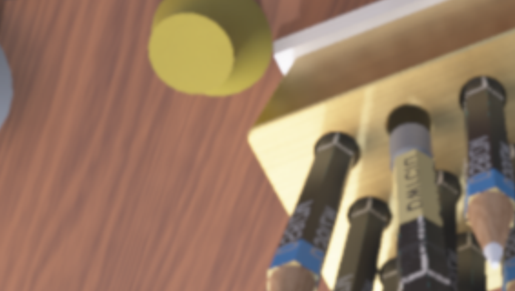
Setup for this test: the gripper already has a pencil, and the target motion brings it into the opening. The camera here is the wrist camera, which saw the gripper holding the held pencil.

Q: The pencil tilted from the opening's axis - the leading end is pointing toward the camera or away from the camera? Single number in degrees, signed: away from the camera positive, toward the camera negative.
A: -6.5
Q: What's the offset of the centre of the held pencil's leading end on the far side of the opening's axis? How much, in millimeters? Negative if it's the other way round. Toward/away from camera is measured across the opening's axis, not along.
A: 0.3
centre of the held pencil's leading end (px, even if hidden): (410, 139)
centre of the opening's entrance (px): (409, 125)
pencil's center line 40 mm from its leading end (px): (420, 257)
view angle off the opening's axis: 23.0°
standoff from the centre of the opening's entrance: 6.8 mm
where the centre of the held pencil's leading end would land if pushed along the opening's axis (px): (412, 127)
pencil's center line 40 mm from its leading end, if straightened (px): (397, 233)
